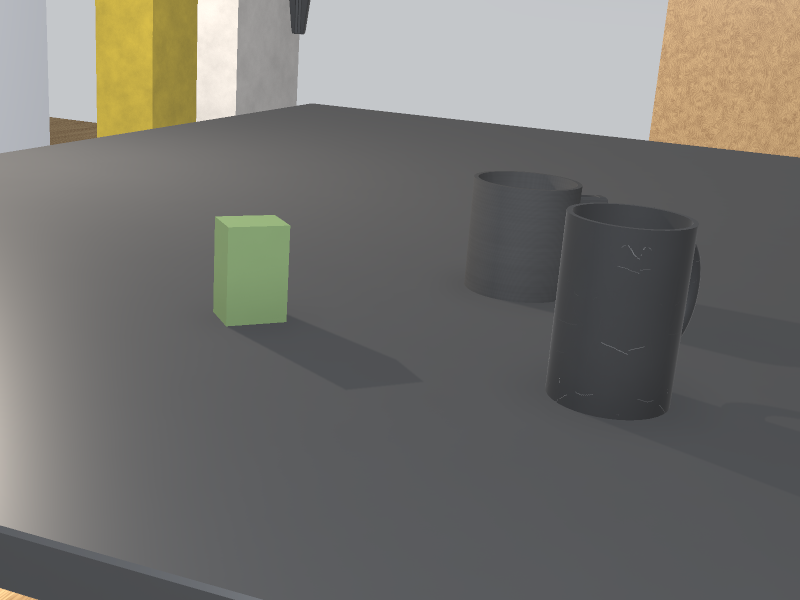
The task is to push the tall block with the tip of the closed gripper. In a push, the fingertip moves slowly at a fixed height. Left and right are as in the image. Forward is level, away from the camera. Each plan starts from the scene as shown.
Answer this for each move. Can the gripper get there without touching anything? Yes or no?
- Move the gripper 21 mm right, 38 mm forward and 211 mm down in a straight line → No
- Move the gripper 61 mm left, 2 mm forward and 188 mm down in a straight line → No
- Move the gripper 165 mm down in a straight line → No
